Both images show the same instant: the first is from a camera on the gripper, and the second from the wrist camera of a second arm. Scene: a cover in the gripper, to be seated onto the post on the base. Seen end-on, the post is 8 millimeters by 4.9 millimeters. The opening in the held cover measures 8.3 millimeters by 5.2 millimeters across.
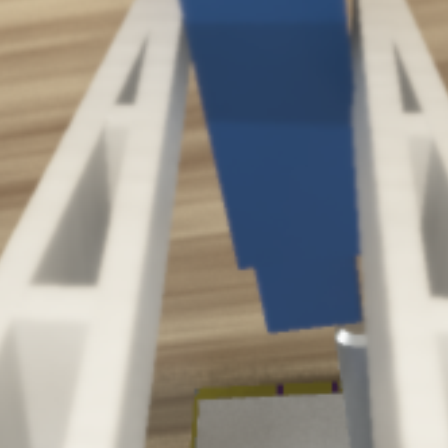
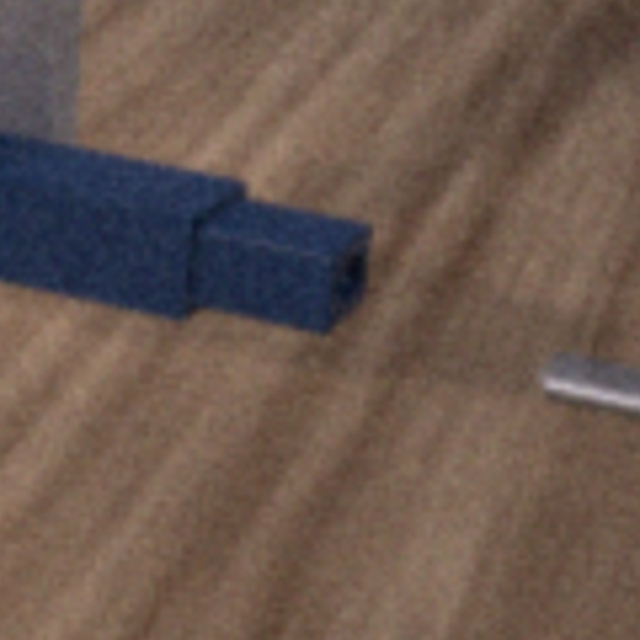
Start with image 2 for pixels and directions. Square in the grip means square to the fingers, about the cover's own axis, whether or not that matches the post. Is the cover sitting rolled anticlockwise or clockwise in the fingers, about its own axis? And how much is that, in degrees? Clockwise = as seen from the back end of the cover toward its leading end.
5° anticlockwise
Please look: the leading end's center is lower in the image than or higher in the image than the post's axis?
higher
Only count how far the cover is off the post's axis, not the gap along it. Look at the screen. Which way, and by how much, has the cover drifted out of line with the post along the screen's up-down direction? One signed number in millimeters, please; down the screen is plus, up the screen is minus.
-5.5 mm
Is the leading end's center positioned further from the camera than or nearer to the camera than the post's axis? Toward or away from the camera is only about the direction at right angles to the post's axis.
nearer
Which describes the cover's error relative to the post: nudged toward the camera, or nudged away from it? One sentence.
It's nudged toward the camera.
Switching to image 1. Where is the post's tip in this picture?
[360, 327]
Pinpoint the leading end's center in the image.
[312, 297]
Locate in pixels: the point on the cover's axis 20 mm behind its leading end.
[297, 200]
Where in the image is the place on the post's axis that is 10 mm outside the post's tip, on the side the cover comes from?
[355, 287]
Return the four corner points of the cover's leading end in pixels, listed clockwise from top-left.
[263, 272], [355, 261], [364, 323], [267, 335]
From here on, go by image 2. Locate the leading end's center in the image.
[351, 279]
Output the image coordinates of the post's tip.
[543, 373]
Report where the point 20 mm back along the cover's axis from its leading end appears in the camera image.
[183, 243]
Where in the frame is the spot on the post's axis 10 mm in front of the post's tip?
[457, 354]
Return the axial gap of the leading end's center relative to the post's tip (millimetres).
21.3
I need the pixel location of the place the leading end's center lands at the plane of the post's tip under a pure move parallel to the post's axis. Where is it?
[537, 319]
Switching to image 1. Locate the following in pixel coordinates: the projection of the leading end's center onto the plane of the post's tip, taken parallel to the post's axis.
[326, 383]
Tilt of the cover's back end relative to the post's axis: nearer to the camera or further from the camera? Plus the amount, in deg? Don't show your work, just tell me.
0°
